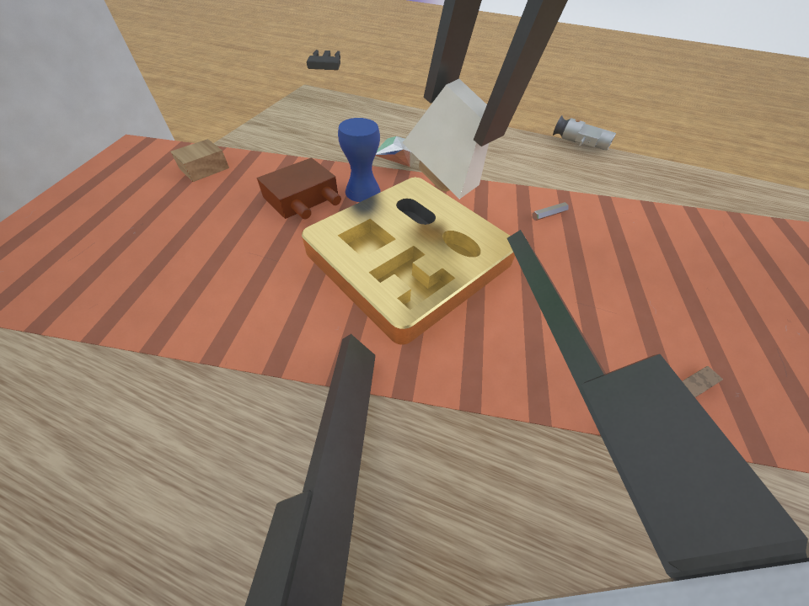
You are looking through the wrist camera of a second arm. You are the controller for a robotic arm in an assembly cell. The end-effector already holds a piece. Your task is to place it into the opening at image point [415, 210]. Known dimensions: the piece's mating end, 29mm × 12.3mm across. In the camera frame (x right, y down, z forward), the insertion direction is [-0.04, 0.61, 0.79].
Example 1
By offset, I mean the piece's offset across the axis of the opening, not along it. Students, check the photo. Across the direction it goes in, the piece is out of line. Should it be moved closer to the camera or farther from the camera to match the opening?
Closer
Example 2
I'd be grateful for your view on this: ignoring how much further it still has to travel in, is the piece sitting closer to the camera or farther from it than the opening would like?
farther
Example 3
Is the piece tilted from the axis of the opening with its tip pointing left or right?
left
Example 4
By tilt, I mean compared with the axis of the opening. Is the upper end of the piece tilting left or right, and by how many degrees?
Right, 13 degrees
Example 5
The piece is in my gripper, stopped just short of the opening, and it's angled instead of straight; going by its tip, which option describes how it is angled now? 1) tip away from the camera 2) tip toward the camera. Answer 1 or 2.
1
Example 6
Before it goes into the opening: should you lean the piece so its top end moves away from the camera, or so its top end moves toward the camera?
away
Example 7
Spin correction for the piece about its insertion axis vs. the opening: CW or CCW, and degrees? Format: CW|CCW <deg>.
CW 5
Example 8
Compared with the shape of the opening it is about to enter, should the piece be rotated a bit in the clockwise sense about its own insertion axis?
Yes
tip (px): (435, 176)
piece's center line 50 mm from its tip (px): (465, 110)
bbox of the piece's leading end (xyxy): [419, 161, 451, 191]
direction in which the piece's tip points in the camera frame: [-0.24, 0.37, 0.90]
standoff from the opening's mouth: 20 mm
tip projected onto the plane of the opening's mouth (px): (432, 202)
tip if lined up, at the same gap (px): (417, 185)
